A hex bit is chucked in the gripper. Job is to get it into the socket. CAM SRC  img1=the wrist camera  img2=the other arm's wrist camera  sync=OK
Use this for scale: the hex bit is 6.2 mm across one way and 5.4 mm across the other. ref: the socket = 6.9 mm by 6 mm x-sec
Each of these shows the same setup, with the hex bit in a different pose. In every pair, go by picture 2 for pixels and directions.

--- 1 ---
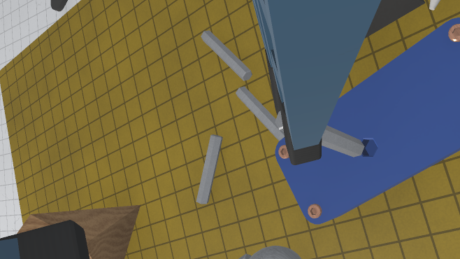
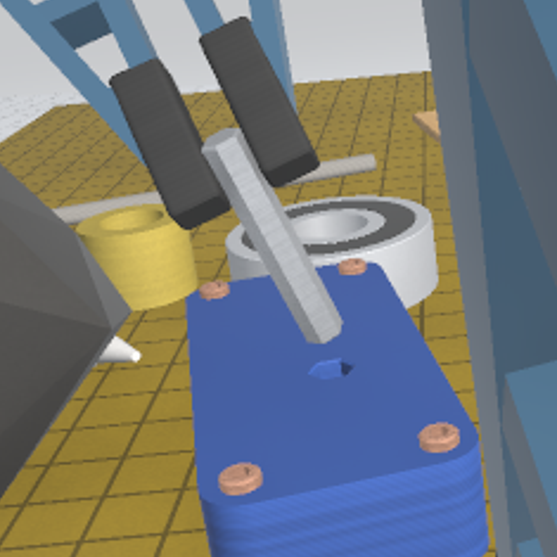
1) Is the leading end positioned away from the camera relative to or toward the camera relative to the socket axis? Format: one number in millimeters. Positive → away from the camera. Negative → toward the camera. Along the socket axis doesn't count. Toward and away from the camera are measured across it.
-1.8

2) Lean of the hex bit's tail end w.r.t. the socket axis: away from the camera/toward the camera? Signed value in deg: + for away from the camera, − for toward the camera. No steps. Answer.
-9

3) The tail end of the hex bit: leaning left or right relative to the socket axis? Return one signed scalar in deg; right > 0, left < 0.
-17

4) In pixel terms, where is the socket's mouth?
(331, 368)

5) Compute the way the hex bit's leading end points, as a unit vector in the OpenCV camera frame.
[0.34, 0.79, 0.50]

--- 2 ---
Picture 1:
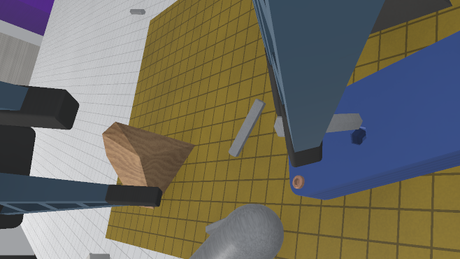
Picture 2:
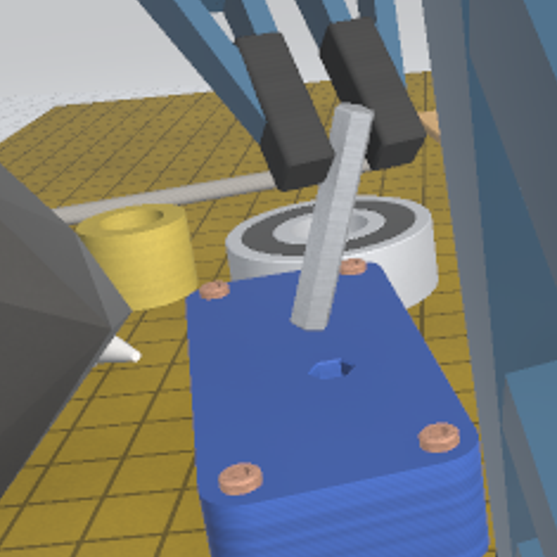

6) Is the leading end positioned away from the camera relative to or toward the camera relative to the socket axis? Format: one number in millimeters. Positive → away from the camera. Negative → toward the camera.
3.4

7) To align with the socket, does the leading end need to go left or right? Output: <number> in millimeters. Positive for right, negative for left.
2.5

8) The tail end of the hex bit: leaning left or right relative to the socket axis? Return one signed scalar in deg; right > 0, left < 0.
19

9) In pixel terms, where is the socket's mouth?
(331, 368)

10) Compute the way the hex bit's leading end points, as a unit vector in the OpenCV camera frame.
[-0.24, 0.92, 0.32]

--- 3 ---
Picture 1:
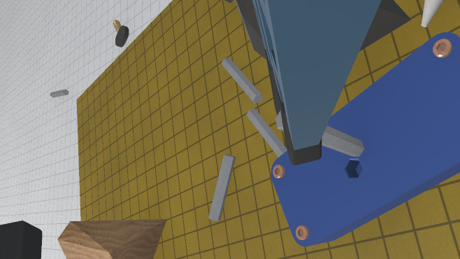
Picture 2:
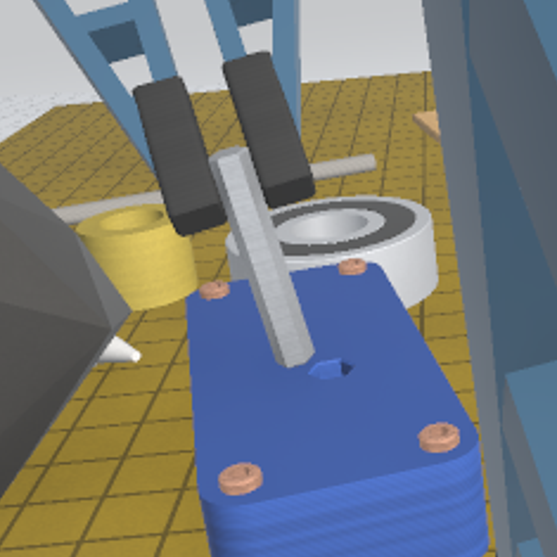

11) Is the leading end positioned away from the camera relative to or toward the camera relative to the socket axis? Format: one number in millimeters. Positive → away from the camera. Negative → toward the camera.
4.4

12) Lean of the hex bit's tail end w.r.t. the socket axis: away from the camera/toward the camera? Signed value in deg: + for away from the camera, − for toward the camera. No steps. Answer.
-1

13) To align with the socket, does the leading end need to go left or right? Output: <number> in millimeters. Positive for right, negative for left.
5.2

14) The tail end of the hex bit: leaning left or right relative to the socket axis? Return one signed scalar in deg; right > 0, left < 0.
-9

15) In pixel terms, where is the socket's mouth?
(331, 368)

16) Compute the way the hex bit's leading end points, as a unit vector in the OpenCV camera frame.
[0.23, 0.90, 0.38]

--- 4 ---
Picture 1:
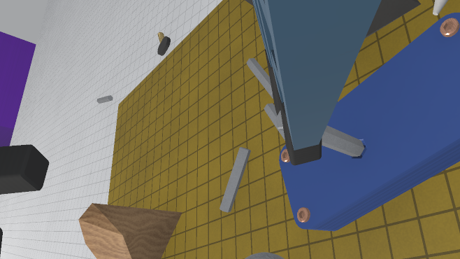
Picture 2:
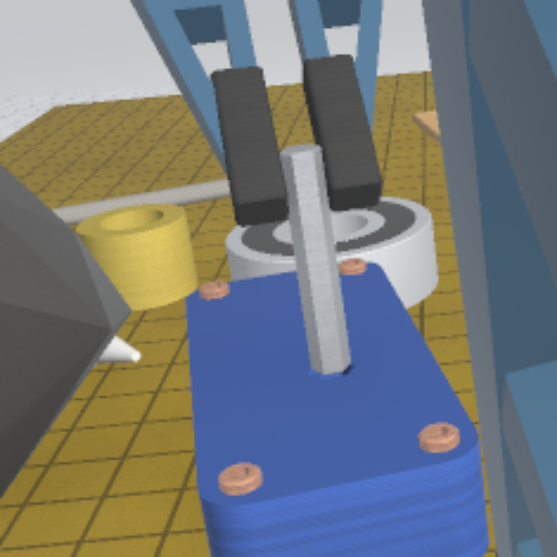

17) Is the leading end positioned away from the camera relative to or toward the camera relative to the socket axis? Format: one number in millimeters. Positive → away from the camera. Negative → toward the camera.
0.0

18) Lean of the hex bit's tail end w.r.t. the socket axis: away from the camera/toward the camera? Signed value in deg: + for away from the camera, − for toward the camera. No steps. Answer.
0

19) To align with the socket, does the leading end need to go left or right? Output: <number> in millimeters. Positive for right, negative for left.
0.0

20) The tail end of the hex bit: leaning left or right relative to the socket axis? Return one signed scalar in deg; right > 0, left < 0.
0

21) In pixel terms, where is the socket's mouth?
(331, 368)

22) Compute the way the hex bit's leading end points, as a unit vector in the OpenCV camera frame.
[0.09, 0.94, 0.34]
